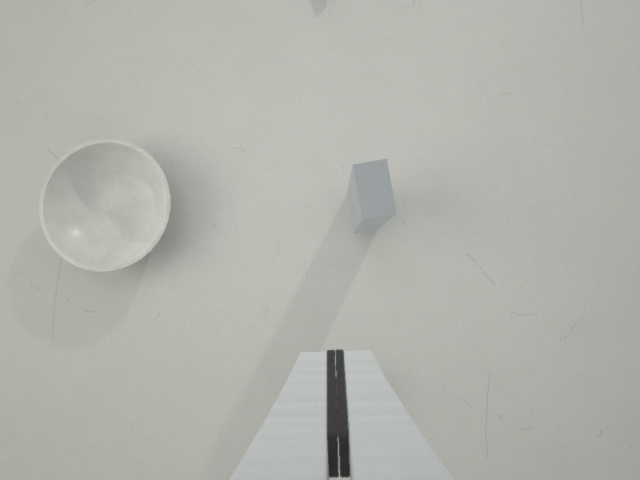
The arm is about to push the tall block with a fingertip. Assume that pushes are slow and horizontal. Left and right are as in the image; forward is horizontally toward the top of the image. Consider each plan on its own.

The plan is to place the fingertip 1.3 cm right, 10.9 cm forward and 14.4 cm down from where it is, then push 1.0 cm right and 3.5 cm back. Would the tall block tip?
Yes

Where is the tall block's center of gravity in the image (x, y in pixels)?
[367, 202]

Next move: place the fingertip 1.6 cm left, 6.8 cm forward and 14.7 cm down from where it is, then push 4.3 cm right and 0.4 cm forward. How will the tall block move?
It starts to tip over.
